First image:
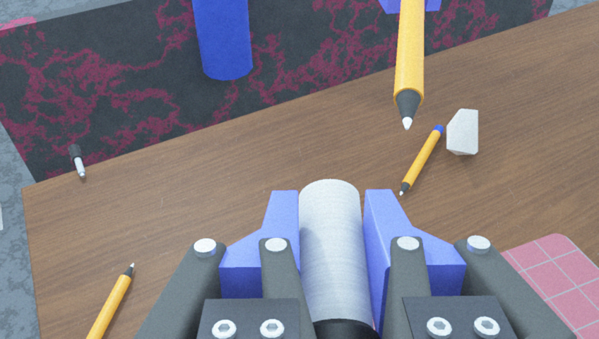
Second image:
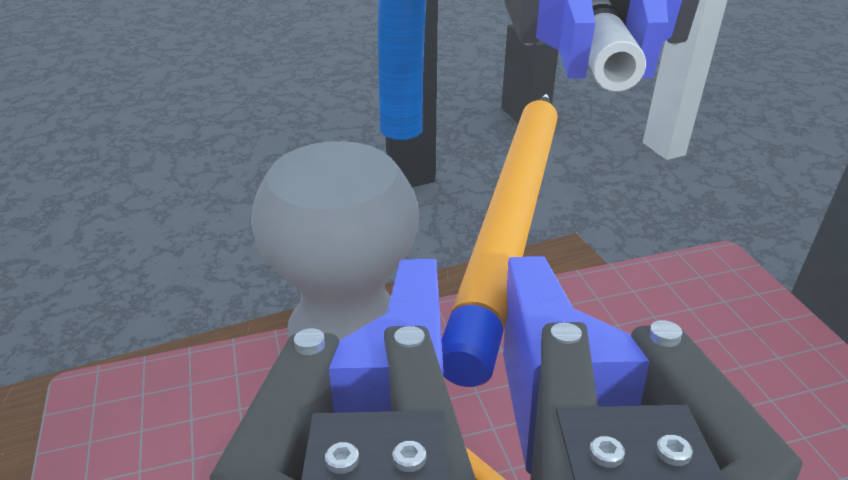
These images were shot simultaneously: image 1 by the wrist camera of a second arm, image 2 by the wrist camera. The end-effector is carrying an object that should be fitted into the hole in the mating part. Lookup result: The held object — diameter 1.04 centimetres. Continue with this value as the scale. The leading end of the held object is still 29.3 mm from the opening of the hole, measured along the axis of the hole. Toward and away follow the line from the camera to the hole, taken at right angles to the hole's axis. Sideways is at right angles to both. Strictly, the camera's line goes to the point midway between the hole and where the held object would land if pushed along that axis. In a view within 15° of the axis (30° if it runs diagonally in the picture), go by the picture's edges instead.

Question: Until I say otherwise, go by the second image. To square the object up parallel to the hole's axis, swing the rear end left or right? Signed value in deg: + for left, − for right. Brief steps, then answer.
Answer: Leading end at (546, 96)
50 mm back along its center line: (523, 170)
If it were straight, that would be at (560, 163)
The difference has a component of 37.7 px left
At about 3.97 px/mm, that's 37.7 / 3.97 = 9.5 mm
Its rear end leans asin(9.5 / 50) = 11° that way, so its leading end points right
Final answer: -11
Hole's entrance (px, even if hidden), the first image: (328, 197)
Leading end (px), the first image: (407, 128)
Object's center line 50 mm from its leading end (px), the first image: (410, 48)
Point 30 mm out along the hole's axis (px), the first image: (324, 126)
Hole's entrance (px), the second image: (619, 67)
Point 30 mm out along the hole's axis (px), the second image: (635, 96)
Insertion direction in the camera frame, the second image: [0.08, -0.53, 0.85]
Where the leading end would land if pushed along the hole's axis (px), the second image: (539, 67)
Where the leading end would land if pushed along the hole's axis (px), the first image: (421, 197)

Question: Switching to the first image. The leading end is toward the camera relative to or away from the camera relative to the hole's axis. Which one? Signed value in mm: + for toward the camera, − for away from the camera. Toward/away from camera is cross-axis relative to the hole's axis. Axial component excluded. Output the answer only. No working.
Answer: -5.8

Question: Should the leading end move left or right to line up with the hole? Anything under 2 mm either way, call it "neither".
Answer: Left

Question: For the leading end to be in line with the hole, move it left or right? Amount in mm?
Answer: Left, 27.0 mm
